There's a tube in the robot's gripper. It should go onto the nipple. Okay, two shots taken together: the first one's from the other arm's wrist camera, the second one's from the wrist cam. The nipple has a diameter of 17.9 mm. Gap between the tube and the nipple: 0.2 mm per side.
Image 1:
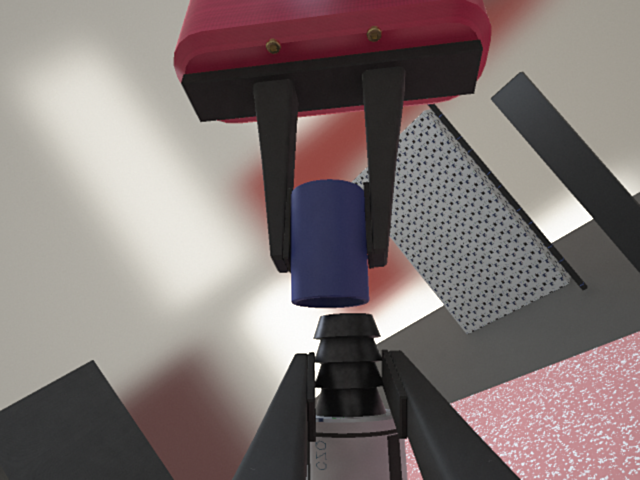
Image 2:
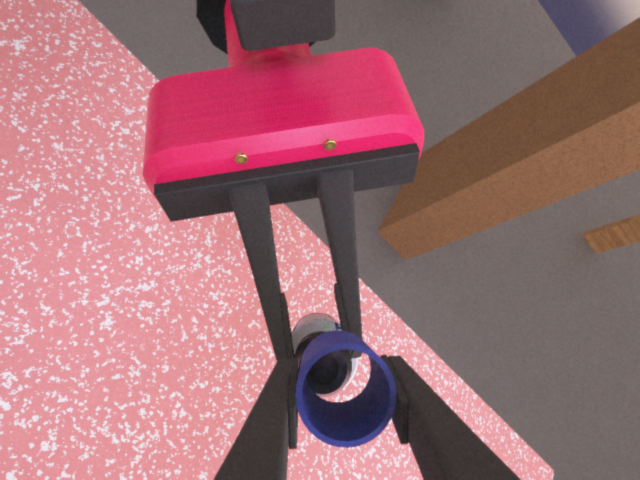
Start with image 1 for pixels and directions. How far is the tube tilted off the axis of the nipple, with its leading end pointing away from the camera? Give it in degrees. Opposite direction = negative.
-0.8
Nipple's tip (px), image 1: [346, 316]
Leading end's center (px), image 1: [330, 303]
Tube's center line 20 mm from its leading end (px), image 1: [328, 231]
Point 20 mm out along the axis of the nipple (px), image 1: [343, 243]
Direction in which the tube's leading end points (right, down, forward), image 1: [0.02, 0.96, -0.30]
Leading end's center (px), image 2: [337, 368]
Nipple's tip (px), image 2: [322, 369]
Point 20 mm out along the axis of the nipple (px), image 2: [325, 382]
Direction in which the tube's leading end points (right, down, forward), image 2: [-0.03, 0.12, 0.99]
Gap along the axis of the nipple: 3.5 mm
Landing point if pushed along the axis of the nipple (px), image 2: [336, 366]
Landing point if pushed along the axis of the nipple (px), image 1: [330, 316]
